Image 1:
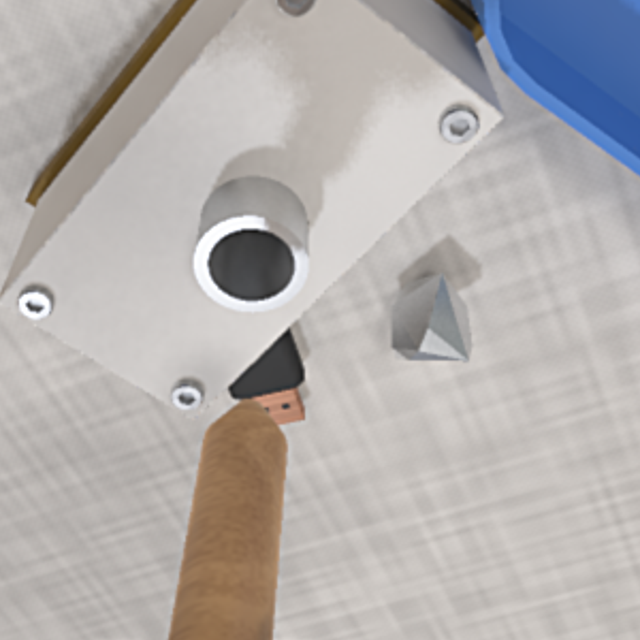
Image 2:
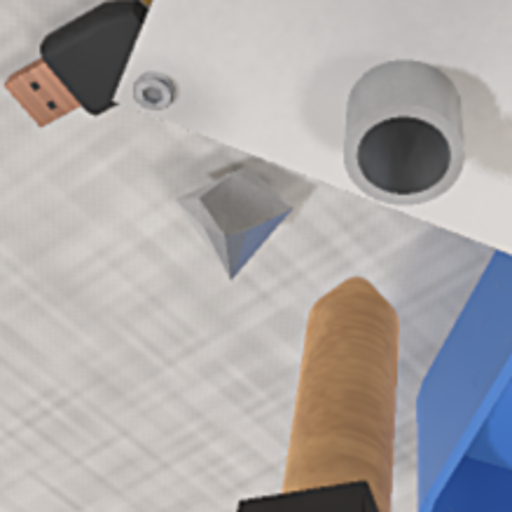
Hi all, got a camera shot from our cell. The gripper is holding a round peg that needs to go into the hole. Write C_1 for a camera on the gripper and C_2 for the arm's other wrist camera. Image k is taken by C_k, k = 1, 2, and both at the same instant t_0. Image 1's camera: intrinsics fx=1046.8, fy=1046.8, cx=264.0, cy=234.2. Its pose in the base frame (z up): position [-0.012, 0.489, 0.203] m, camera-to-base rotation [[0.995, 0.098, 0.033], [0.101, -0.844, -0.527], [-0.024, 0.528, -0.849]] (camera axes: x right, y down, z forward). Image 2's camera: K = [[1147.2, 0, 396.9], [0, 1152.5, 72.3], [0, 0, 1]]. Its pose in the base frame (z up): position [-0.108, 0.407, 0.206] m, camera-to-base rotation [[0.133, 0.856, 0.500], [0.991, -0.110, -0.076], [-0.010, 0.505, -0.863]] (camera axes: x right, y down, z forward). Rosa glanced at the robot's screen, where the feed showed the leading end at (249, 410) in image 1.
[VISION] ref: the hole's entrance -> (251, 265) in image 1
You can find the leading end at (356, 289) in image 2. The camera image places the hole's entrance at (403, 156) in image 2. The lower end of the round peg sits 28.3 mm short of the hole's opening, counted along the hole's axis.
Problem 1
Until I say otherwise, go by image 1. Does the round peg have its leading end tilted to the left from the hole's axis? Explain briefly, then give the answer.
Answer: Leading end at (249, 410)
30 mm back along its center line: (228, 578)
If it were straight, that would be at (240, 576)
The difference has a component of 12.3 px to the left
At about 8.26 px/mm, that's 12.3 / 8.26 = 1.5 mm
Its rear end leans asin(1.5 / 30) = 3° that way, so its leading end points to the right
Final answer: no
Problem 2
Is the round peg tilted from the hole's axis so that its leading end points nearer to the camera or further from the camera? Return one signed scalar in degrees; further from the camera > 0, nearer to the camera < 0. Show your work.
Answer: If it were straight, the round peg would be seen about 41° from end-on
It's seen about 42° from end-on
Its rear end leans 42 - 41 = 1° further from the camera, so its leading end points nearer to the camera
Final answer: -1
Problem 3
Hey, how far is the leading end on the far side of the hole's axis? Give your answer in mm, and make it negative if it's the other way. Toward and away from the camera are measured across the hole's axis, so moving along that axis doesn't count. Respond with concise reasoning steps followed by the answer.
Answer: Image 1: leading end at (249, 410), hole at (251, 265)
Image 2: leading end at (356, 289), hole at (403, 156)
Let g be the gap along the axis, d the offset away from image 1's camera, and s the offset to the right in image 1
s ≈ 1.1 mm
In image 1 it looks 21.0 mm out along the axis: 0.55 g + 0.83 d = 21.0
In image 2 it looks -6.2 mm across the axis (right is positive): -0.98 d + 0.19 s = -6.2
Solving: g = 28.3 mm, d = 6.5 mm
Final answer: 6.5
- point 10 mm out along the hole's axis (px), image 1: (249, 300)
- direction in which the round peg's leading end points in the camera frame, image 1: [0.07, -0.53, 0.84]
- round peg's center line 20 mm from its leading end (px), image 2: (346, 396)
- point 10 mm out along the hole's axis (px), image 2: (403, 195)
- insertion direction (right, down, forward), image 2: [0.01, -0.51, 0.86]
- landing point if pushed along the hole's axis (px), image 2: (364, 167)
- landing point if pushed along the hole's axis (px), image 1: (255, 298)
